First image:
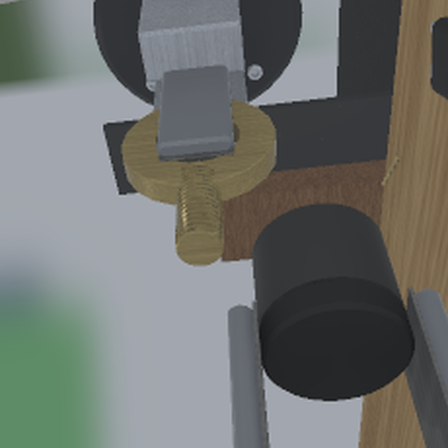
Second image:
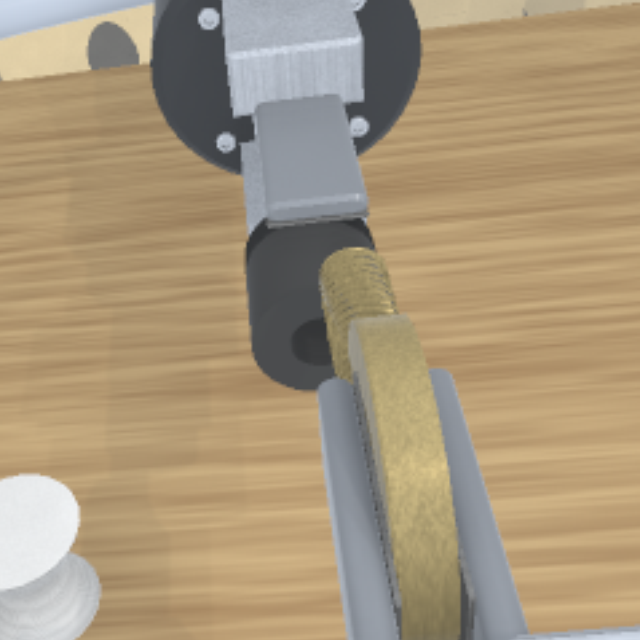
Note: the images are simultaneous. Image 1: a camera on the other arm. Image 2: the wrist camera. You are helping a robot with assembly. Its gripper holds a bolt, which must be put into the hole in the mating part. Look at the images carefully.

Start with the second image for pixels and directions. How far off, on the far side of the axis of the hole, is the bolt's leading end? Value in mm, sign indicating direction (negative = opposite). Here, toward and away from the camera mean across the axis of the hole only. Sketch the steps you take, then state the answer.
The second image: tip at (352, 272), hole at (323, 342)
The first image: tip at (199, 249), hole at (317, 254)
Let g be the gap along the axis, d the offset away from the second image's camera, and s the offset to the right in the second image
s ≈ 6.3 mm
In the second image it looks -9.2 mm out along the axis: 0.71 g + 0.71 d - 0.02 s = -9.2
In the first image it looks -22.7 mm across the axis (right is positive): 0.97 d - 0.22 s = -22.7
Solving: g = 9.2 mm, d = -22.0 mm
Final answer: -22.0
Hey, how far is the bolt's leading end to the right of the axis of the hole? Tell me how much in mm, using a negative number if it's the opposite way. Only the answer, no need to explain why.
6.3
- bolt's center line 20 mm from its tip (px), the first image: (199, 189)
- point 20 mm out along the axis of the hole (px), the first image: (304, 188)
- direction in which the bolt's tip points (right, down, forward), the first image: [0.00, 0.66, -0.75]
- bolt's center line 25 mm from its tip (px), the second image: (380, 403)
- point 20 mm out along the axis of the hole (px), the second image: (338, 436)
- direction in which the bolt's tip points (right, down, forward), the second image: [-0.01, -0.63, 0.78]
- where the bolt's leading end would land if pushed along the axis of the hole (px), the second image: (344, 233)
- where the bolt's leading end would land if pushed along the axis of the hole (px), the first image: (199, 281)
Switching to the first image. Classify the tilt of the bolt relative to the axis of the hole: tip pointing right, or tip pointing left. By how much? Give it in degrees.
0°
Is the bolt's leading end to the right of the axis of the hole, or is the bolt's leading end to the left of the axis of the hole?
left
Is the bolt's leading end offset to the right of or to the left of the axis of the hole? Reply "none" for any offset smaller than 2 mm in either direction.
left
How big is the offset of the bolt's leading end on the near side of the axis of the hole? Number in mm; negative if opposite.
-4.2
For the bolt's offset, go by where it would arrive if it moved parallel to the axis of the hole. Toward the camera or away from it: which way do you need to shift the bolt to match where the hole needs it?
Toward
